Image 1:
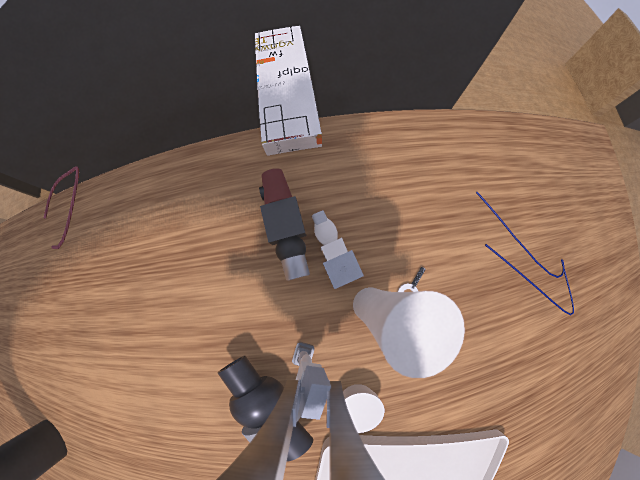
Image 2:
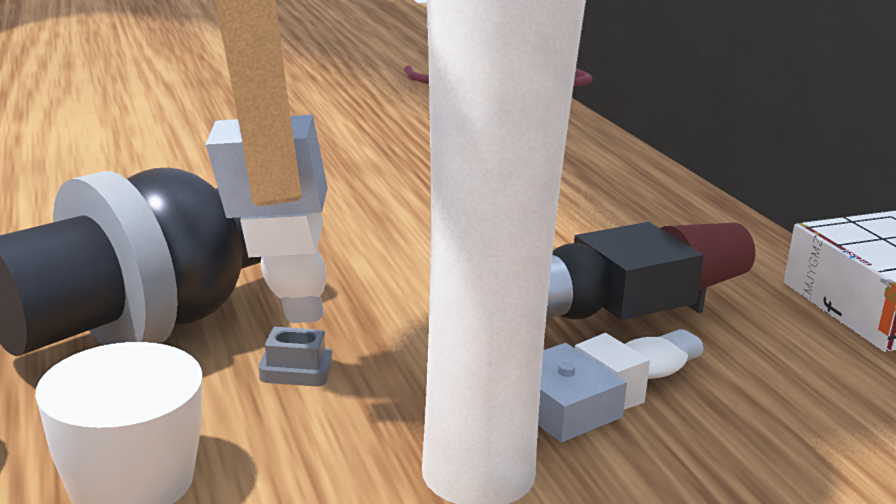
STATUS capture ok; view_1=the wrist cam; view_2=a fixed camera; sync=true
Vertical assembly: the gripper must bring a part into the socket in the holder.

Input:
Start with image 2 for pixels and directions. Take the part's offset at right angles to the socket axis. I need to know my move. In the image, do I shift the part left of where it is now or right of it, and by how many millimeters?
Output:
Left of it, 2.8 mm
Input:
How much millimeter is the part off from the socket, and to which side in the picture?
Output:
2.8 mm to the right
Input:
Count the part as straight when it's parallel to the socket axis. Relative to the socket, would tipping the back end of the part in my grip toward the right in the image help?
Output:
Yes
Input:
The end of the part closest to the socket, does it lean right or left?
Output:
It leans right.
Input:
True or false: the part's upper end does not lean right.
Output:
true
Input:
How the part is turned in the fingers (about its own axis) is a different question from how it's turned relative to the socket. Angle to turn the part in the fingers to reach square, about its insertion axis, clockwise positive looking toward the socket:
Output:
-15°
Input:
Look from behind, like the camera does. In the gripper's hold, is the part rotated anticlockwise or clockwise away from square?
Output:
It's rotated clockwise by 15 degrees.
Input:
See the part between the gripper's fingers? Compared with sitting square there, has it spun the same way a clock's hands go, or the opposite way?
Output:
It has spun the same way as a clock's hands, by 15°.
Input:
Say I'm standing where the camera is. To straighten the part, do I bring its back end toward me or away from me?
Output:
Away
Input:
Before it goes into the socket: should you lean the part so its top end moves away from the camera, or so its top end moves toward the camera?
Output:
away
